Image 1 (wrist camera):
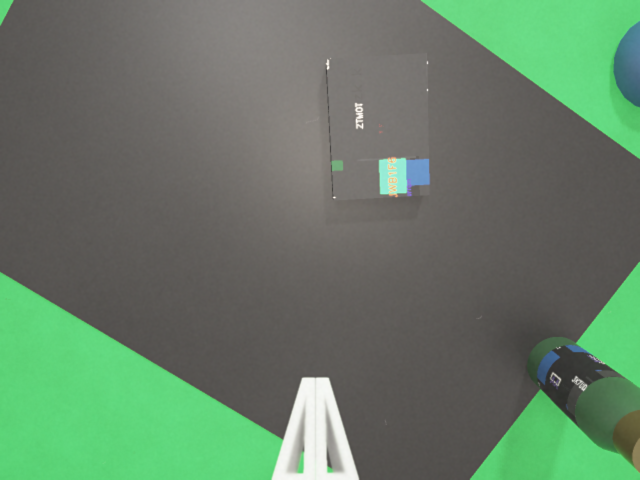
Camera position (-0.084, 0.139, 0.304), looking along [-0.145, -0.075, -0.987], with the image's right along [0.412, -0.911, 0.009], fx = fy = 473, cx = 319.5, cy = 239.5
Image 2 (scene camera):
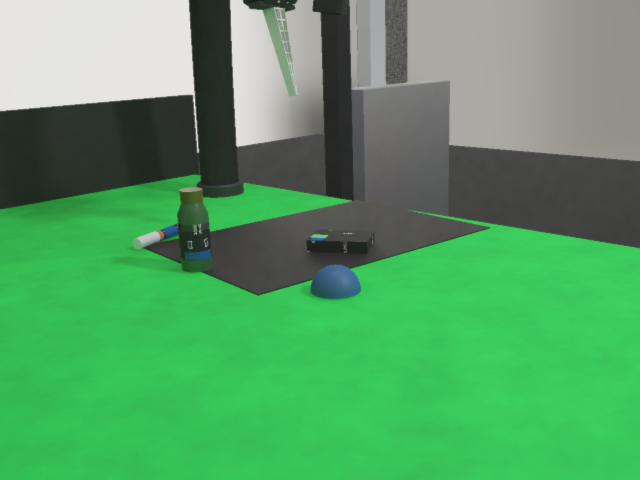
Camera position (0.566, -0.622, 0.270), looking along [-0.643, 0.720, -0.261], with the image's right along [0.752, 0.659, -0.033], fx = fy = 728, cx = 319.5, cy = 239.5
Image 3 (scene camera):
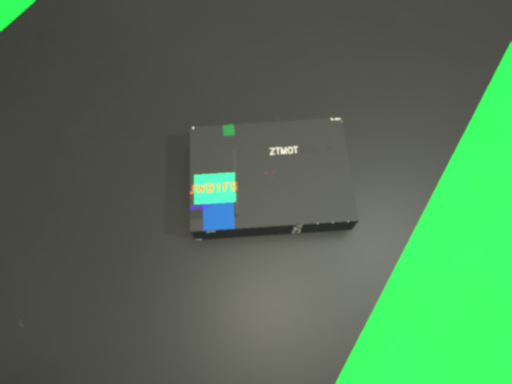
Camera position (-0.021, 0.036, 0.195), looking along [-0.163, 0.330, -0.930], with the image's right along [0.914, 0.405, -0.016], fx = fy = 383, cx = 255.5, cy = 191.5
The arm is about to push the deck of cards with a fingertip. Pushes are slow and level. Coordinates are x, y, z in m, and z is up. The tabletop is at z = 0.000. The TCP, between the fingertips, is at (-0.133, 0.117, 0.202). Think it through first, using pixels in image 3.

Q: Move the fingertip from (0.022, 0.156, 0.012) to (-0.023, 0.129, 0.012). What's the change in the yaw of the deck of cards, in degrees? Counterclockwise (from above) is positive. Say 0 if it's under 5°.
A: Center of mass: (269, 177)
Path: (429, 156) to (331, 167)
The line of the push goes through the center of mass.
That leaves almost no lever to turn it.
Answer: 0
